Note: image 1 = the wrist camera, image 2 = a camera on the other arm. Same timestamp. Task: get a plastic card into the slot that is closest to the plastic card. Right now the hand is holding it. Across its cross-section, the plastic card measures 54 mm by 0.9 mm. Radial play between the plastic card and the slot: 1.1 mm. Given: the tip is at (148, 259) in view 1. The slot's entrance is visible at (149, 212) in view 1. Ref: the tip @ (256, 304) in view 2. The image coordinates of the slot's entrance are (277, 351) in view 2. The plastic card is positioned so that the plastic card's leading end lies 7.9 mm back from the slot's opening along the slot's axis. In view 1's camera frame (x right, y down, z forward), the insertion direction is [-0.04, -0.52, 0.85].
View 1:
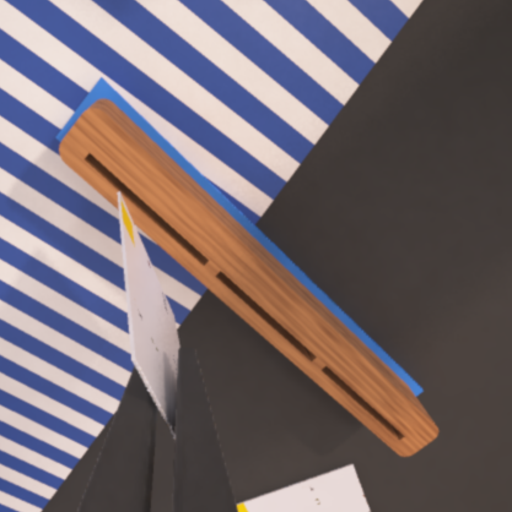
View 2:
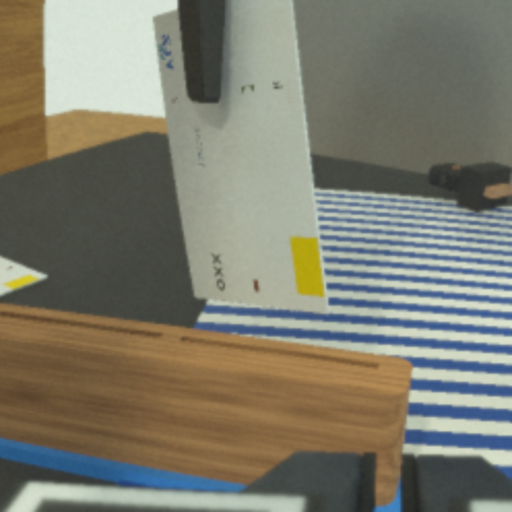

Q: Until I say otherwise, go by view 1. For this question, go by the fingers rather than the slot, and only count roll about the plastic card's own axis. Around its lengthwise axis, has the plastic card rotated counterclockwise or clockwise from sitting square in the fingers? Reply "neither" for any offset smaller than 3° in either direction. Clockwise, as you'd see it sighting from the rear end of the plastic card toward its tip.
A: Counterclockwise

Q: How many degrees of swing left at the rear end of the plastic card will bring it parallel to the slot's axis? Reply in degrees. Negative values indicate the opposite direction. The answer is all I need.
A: 6

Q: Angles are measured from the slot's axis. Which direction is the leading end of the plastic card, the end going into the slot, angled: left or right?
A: left

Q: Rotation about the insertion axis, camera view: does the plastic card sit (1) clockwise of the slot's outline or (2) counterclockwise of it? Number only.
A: 1

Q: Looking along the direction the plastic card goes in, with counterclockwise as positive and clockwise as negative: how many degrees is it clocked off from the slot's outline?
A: -28°

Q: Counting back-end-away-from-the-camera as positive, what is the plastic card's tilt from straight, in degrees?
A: 11 degrees

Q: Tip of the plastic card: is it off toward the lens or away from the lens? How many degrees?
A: Toward the lens, 11°

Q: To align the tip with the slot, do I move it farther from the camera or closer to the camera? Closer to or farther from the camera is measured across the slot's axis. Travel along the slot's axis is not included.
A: Closer

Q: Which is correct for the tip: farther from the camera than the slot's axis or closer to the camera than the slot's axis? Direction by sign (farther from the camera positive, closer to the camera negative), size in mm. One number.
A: 14.7

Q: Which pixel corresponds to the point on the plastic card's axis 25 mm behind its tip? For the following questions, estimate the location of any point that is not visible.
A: (154, 298)

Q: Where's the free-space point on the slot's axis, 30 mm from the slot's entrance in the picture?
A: (147, 237)

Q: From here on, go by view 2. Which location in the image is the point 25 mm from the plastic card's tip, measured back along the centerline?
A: (243, 218)

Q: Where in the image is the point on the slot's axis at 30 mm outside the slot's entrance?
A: (280, 247)

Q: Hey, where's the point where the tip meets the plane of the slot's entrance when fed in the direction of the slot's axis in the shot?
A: (256, 330)

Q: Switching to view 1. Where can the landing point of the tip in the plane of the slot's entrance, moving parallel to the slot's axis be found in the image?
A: (148, 252)

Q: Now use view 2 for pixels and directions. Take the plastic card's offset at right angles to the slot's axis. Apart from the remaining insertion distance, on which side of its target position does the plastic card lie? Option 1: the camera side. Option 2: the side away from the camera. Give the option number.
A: 2

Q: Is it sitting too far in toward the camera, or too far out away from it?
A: Too far out away from it

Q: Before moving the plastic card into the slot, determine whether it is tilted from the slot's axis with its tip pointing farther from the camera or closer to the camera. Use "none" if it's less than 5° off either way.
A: Closer

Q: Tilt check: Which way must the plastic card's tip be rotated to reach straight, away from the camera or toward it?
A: The tip must be rotated 8° away from the camera.
